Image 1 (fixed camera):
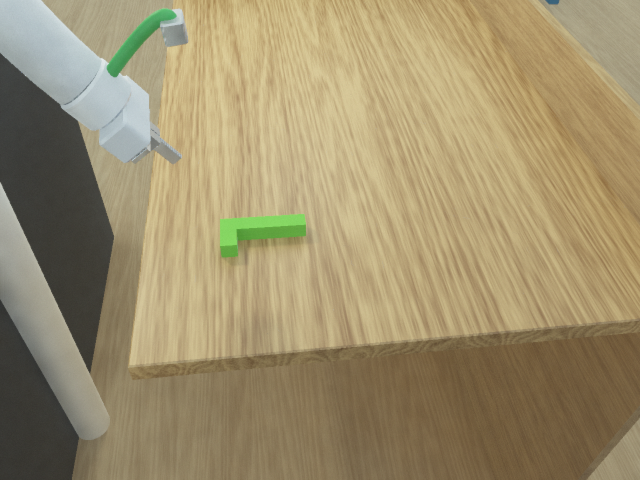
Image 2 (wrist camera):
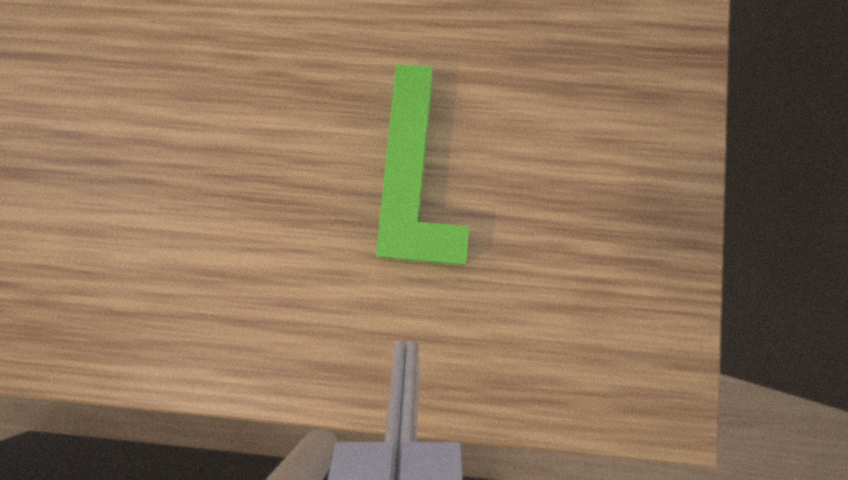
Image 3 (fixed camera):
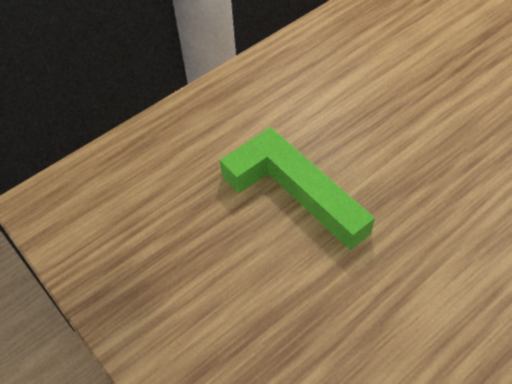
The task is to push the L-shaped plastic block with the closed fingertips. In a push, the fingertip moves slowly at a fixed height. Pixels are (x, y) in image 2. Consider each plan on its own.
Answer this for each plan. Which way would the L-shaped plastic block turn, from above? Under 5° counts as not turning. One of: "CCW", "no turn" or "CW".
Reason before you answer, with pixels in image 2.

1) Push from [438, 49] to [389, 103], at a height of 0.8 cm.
Center of mass: [413, 180]
Looking along the push, its line passes 4.5 cm right of the center of mass.
Pushing on the right turns it counterclockwise.
Answer: CCW

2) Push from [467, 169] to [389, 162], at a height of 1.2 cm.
Center of mass: [413, 180]
Looking along the push, its line passes 1.0 cm right of the center of mass.
Pushing on the right turns it counterclockwise.
Answer: CCW

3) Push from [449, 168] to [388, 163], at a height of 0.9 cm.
Center of mass: [413, 180]
Looking along the push, its line passes 1.0 cm right of the center of mass.
Pushing on the right turns it counterclockwise.
Answer: CCW

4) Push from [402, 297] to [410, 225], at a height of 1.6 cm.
Center of mass: [413, 180]
Looking along the push, its line passes 0.1 cm right of the center of mass.
That leaves almost no lever to turn it.
Answer: no turn

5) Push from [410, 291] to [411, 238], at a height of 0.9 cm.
Center of mass: [413, 180]
Looking along the push, its line passes 0.1 cm left of the center of mass.
That leaves almost no lever to turn it.
Answer: no turn

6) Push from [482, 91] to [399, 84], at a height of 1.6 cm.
Center of mass: [413, 180]
Looking along the push, its line passes 5.9 cm right of the center of mass.
Pushing on the right turns it counterclockwise.
Answer: CCW

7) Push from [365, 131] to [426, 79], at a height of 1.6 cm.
Center of mass: [413, 180]
Looking along the push, its line passes 4.2 cm left of the center of mass.
Pushing on the left turns it clockwise.
Answer: CW

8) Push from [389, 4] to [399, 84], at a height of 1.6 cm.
Center of mass: [413, 180]
The line of the push goes through the center of mass.
That leaves almost no lever to turn it.
Answer: no turn
